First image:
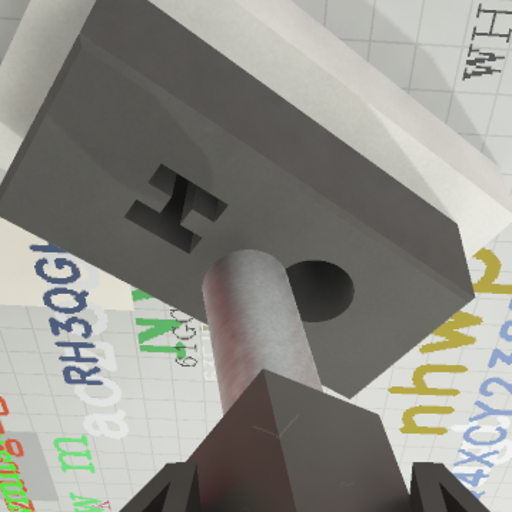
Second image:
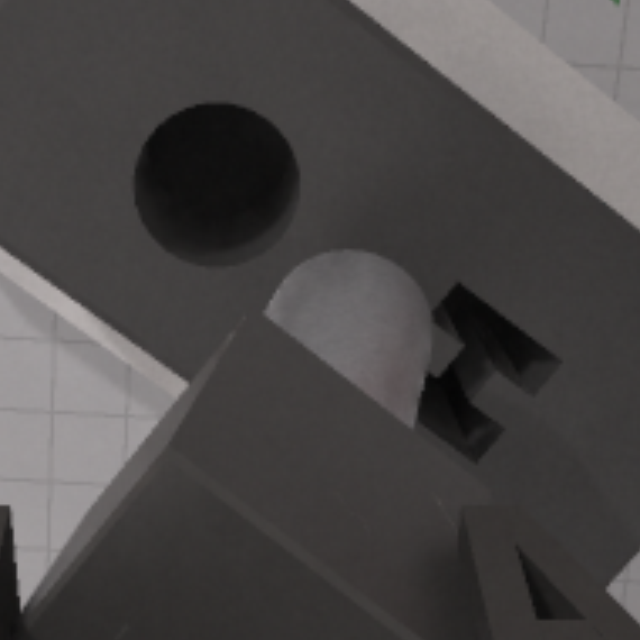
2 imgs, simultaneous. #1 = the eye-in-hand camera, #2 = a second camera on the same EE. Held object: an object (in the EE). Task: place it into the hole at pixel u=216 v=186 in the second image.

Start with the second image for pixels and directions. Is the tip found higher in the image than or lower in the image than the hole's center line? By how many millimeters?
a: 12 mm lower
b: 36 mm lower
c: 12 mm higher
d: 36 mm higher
a
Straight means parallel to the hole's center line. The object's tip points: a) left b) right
b
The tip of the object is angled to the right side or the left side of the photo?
It is angled to the right side.
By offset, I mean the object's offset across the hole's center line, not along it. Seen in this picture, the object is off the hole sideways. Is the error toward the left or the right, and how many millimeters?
Toward the right, 14 mm
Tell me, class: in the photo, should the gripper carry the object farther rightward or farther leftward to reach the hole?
It should carry it farther leftward.
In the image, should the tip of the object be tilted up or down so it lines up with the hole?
down
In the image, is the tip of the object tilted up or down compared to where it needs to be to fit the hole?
up
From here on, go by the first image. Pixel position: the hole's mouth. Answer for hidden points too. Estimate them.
[313, 292]
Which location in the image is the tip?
[244, 280]
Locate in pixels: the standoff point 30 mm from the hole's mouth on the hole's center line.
[314, 392]
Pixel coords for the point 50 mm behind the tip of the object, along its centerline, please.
[289, 472]
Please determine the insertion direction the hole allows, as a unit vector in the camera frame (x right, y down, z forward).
[0.00, -0.73, 0.68]
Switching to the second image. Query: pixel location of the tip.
[352, 323]
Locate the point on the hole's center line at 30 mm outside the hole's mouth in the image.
[213, 246]
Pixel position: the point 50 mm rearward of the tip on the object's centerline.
[266, 540]
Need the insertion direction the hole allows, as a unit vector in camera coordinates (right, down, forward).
[0.00, -0.27, 0.96]
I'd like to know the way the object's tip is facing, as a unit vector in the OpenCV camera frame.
[0.20, -0.32, 0.93]
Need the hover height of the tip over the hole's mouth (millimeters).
11 mm
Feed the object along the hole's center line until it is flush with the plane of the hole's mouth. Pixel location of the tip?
[345, 297]
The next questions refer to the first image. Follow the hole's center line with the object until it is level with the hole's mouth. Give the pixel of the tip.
[247, 247]
